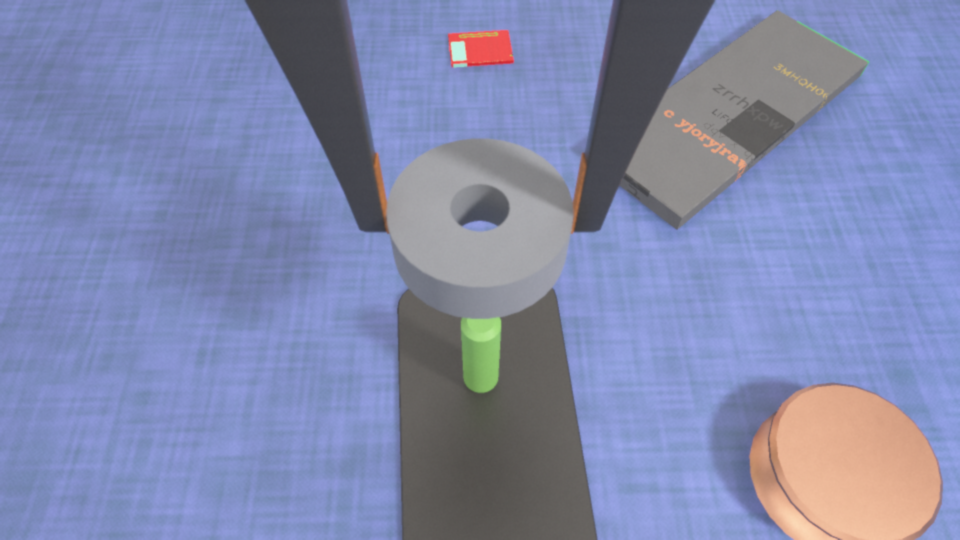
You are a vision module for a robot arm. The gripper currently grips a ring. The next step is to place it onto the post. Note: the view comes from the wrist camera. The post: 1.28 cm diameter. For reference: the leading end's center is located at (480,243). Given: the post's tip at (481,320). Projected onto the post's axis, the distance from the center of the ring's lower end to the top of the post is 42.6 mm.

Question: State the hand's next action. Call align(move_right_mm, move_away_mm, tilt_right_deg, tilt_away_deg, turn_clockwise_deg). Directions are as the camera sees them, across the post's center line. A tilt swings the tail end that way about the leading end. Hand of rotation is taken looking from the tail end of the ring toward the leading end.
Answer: align(0.3, 0.1, 0, 0, 0)
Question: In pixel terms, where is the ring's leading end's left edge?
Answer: (393,243)
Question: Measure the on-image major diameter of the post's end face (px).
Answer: 28 px
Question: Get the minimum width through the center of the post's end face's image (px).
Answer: 24 px
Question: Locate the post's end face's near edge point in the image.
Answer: (481,333)
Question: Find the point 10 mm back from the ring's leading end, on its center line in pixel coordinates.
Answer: (480,220)
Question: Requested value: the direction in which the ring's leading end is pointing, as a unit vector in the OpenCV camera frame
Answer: [0.00, 0.54, 0.84]
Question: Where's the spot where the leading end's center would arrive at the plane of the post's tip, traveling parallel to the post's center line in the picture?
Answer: (480,320)
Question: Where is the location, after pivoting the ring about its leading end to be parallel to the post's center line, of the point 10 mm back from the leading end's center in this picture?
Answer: (480,220)
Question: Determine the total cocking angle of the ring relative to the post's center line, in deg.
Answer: 0°
